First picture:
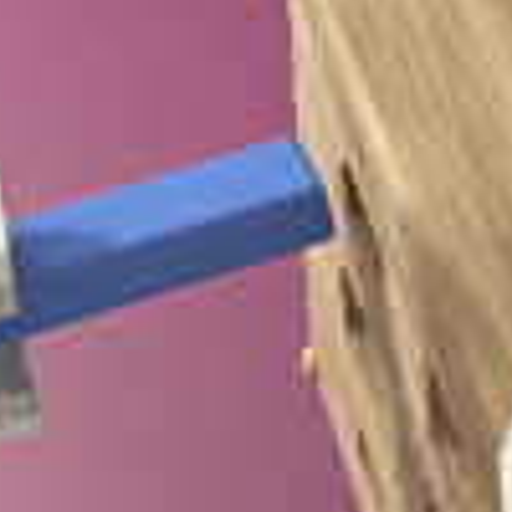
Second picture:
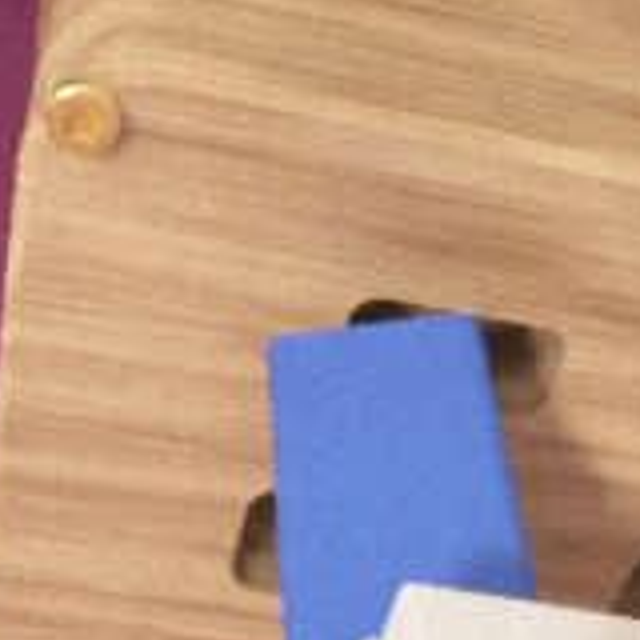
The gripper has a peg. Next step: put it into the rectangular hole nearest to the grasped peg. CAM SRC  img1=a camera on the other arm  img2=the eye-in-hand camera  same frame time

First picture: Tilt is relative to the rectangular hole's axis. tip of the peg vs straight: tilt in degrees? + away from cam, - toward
-2.3°

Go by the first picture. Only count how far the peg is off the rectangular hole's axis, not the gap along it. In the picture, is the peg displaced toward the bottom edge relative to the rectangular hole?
No

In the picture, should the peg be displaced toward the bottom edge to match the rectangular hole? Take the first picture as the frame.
Yes

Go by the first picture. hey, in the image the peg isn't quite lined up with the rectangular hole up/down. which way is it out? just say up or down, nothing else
up

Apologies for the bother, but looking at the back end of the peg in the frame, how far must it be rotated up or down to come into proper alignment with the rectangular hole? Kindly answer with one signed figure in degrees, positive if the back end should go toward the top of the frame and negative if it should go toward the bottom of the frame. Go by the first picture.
+6.0°

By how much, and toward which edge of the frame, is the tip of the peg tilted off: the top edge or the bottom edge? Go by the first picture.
6.0° toward the top edge

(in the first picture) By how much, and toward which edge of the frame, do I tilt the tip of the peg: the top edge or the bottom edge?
6.0° toward the bottom edge

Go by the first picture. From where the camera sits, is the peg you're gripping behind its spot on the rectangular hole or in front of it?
Behind
